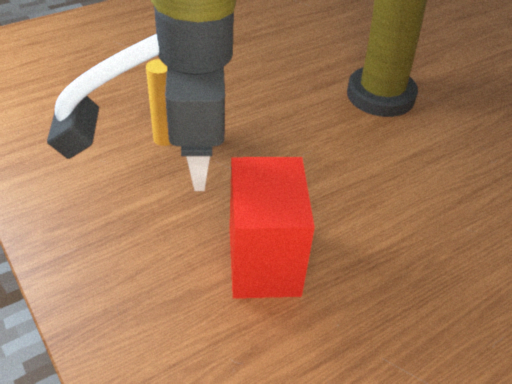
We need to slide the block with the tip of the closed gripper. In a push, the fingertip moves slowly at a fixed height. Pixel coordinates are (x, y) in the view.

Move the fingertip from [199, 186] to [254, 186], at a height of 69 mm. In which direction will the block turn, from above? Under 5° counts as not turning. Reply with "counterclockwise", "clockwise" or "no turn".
clockwise
